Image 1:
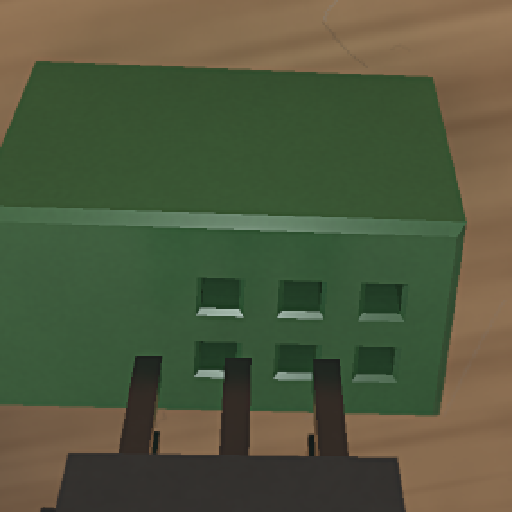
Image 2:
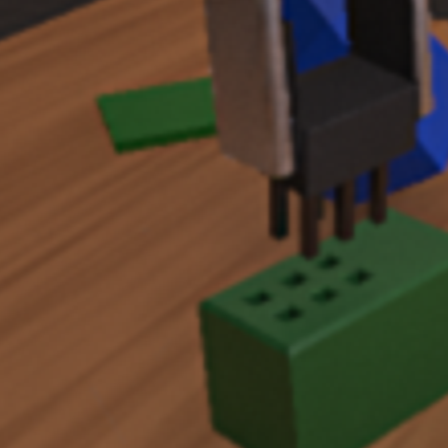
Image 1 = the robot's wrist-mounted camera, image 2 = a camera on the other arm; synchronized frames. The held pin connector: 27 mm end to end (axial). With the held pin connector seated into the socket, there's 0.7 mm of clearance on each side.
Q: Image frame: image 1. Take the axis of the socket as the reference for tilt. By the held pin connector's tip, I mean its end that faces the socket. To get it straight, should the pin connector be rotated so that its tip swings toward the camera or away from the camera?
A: Toward the camera
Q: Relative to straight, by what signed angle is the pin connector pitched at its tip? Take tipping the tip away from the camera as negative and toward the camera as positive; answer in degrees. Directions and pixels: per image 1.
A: -7°
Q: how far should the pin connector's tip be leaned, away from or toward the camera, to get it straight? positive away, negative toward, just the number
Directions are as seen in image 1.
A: -7°
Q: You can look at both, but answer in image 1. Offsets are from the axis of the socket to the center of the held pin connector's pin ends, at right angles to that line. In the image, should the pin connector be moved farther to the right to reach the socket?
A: Yes
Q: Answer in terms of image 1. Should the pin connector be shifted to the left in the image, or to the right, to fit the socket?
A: It should be shifted to the right.
